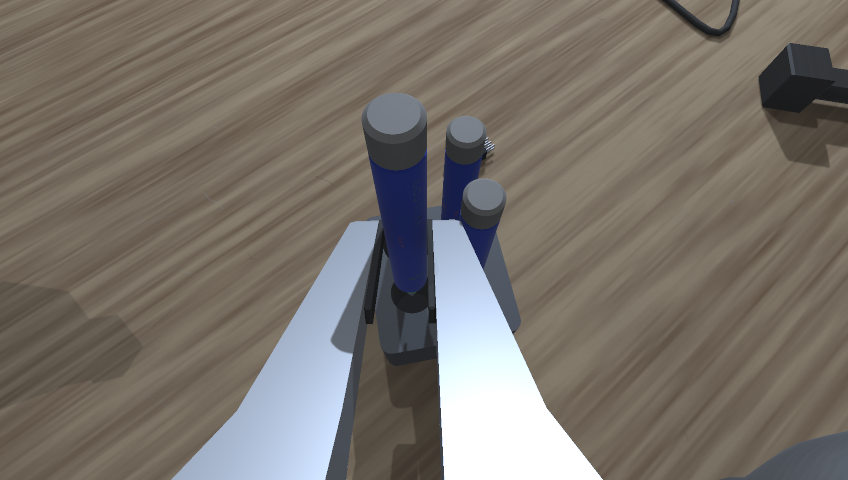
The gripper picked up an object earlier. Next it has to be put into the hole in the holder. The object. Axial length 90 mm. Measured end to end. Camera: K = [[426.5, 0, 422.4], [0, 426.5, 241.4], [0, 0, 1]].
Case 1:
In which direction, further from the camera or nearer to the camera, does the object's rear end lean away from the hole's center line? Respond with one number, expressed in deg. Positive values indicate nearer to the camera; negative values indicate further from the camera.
-1

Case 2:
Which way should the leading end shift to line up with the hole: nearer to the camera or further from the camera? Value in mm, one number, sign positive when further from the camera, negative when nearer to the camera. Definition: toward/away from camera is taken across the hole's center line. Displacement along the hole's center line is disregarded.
4

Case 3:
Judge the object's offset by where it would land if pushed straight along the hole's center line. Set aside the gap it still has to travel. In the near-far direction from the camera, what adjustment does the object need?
Move it farther from the camera.
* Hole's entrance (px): (412, 292)
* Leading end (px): (411, 294)
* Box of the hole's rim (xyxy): [390, 272, 433, 313]
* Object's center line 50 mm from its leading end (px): (405, 229)
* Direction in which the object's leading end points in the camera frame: [0.01, 0.43, 0.90]
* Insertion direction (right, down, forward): [0.01, 0.41, 0.91]
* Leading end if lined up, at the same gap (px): (411, 284)
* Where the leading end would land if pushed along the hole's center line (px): (412, 301)
